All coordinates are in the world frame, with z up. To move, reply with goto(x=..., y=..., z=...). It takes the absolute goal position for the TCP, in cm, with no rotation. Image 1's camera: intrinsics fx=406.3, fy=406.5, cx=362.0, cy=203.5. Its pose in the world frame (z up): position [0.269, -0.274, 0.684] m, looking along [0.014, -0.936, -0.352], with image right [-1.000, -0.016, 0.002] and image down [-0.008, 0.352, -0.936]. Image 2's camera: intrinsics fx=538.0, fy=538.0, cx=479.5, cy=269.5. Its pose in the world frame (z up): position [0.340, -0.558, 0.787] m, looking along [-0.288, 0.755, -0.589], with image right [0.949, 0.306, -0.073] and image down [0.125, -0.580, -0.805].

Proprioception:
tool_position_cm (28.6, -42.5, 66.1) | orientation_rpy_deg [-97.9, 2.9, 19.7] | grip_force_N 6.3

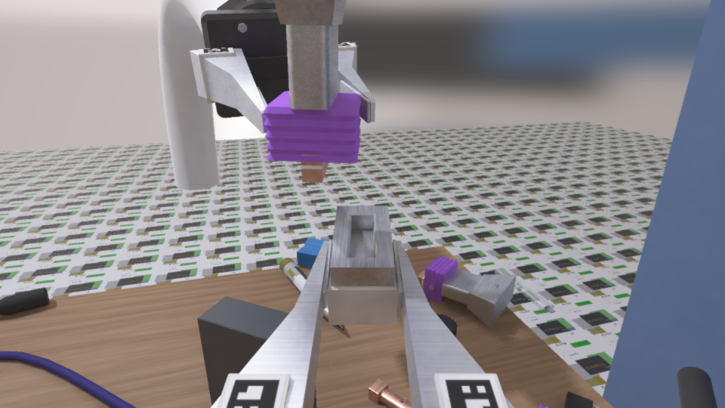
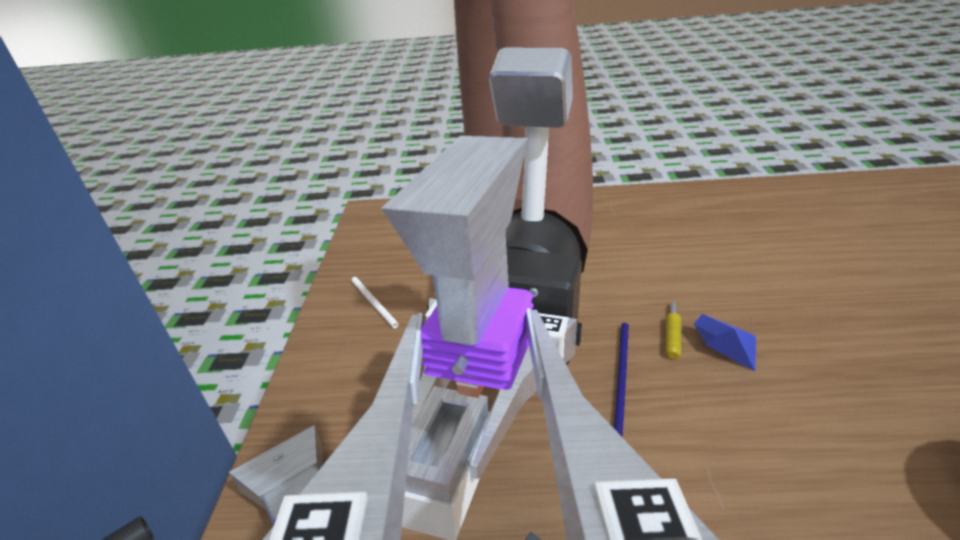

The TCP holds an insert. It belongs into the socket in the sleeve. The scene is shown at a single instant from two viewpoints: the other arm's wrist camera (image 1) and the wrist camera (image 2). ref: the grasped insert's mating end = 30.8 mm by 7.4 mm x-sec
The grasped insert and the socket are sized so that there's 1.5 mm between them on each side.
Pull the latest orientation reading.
[-97.9, 2.9, 19.7]
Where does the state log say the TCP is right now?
(28.6, -42.5, 66.1)
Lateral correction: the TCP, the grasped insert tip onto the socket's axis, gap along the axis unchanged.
goto(x=26.9, y=-42.9, z=66.2)
